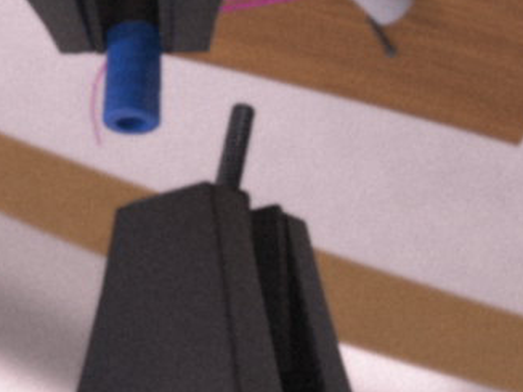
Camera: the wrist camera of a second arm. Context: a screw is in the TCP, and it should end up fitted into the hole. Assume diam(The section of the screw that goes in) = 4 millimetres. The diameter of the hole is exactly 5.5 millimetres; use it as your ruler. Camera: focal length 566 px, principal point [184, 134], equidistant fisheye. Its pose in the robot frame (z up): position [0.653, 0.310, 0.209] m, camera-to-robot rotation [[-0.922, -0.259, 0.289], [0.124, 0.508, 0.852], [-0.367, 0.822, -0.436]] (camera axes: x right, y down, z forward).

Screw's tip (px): [243, 109]
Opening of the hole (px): [131, 124]
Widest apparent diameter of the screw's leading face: 25 px
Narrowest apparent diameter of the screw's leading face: 14 px
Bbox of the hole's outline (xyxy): [115, 116, 147, 130]
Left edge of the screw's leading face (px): [231, 107]
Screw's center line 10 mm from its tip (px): [232, 164]
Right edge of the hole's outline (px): [147, 123]
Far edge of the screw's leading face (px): [242, 116]
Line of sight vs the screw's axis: 55°
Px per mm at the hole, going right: 5.9
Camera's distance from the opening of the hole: 9.5 cm
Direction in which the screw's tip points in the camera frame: [0.23, -0.83, 0.51]
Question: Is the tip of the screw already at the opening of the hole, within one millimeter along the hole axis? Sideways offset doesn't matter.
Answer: Yes
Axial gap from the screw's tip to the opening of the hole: 0.6 mm
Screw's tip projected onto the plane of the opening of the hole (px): [243, 105]
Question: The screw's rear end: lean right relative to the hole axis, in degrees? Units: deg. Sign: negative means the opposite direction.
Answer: -13
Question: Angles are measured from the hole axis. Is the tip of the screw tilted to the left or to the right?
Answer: The tip is tilted to the right.
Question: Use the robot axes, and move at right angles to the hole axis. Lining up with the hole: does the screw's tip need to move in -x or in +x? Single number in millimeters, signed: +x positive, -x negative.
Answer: 17.8
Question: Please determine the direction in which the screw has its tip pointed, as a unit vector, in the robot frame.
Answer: [0.15, 0.04, -0.99]
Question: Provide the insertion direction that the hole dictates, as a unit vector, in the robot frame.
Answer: [0.36, -0.12, -0.93]
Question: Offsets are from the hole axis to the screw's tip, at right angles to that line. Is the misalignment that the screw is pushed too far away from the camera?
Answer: No
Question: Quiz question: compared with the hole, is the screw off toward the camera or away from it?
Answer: Toward it
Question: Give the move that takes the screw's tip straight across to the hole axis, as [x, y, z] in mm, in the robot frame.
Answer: [17.8, 4.1, 6.4]
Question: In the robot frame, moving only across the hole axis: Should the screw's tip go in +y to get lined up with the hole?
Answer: Yes
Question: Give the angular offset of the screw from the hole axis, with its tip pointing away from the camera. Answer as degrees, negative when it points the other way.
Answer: 7
